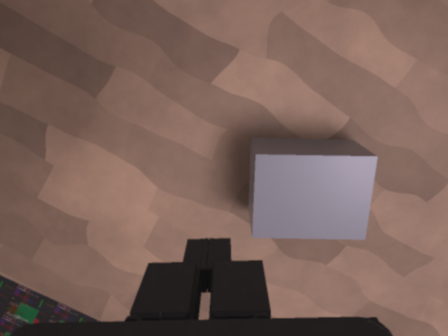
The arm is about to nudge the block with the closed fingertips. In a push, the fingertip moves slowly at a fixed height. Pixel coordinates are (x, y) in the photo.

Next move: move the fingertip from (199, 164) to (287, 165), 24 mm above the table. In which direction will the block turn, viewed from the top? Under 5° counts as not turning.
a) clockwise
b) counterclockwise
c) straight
a

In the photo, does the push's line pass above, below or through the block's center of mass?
Above it

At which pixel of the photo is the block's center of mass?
(305, 186)

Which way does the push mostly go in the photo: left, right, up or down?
right
